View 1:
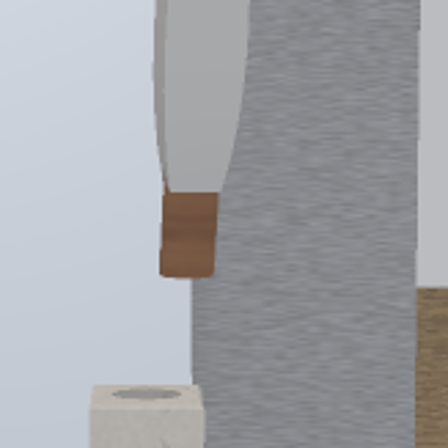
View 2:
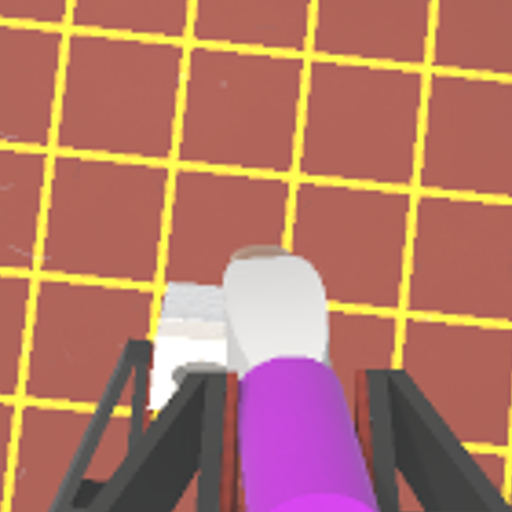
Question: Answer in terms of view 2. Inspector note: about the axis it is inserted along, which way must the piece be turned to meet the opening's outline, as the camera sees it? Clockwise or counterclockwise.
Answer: clockwise
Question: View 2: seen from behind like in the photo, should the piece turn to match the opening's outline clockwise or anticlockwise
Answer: clockwise
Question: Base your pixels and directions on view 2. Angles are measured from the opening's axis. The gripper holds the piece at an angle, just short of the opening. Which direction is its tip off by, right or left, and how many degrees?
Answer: Left, 2 degrees
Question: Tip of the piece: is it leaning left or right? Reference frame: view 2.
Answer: Left.
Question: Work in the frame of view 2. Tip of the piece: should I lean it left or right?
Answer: Right.
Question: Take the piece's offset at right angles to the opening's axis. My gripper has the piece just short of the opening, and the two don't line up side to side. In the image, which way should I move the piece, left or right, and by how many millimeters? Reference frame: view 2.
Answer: Left, 6 mm
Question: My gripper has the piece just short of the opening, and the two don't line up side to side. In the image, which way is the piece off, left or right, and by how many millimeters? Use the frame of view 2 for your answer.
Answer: Right, 6 mm
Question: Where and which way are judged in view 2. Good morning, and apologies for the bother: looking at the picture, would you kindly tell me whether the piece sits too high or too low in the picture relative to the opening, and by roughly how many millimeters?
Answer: Too high, by 15 mm
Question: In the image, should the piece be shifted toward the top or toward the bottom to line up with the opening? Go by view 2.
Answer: Toward the bottom
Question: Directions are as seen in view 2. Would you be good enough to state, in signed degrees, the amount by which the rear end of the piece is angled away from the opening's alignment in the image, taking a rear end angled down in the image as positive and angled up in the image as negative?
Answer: +6°
